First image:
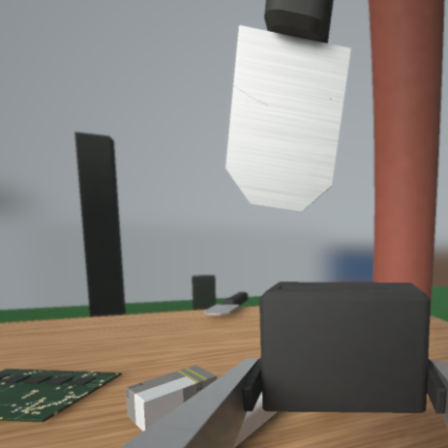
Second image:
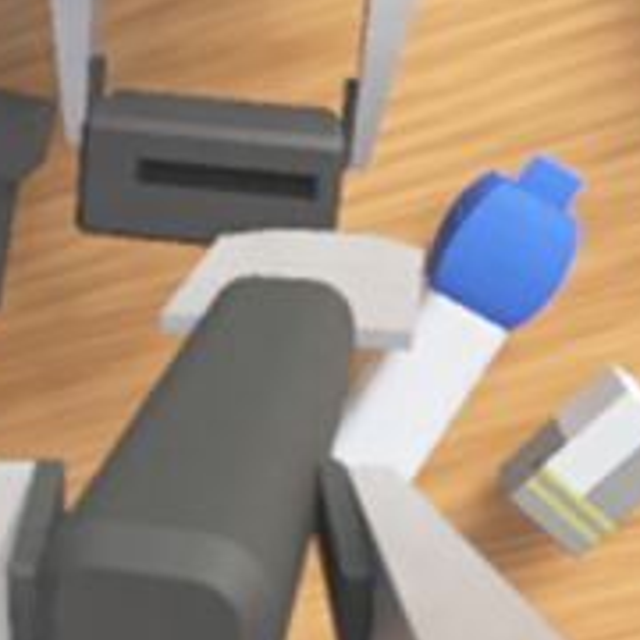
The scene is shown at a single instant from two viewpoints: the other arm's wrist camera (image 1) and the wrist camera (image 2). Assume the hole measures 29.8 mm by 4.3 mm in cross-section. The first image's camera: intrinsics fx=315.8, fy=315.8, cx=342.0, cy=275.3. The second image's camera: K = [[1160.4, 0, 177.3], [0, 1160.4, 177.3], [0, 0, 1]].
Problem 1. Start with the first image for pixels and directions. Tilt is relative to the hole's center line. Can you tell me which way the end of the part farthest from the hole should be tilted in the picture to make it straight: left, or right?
Left
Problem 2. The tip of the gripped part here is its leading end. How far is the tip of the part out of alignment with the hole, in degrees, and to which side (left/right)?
8.1 degrees, left
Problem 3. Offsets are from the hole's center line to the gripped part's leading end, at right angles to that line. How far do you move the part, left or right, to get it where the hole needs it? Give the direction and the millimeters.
15.2 mm right
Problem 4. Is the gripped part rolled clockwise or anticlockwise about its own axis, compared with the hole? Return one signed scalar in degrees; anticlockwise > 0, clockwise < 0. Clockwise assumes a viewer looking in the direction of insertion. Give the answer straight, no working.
4.7
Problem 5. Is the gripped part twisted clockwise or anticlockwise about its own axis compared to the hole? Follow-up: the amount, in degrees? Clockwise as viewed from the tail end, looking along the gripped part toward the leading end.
anticlockwise, 4.7 degrees
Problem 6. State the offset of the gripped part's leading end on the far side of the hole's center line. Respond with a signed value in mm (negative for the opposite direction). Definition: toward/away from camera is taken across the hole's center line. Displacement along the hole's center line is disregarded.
3.9
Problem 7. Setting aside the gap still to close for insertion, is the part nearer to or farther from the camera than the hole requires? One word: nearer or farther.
farther
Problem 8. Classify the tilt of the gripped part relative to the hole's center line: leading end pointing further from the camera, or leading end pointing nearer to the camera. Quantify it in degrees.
further, 1.5 degrees
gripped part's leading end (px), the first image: (276, 207)
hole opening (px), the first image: (333, 287)
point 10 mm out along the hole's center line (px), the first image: (333, 250)
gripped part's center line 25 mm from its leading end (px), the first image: (288, 110)
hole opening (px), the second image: (226, 179)
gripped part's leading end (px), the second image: (326, 236)
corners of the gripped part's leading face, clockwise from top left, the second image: (279, 230), (373, 235), (373, 243), (279, 237)
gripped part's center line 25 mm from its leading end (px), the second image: (304, 286)
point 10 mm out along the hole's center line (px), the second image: (223, 194)
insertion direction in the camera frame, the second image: [0.09, -0.22, 0.97]
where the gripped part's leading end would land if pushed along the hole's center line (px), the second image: (321, 200)
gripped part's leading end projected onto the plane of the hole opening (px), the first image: (278, 286)
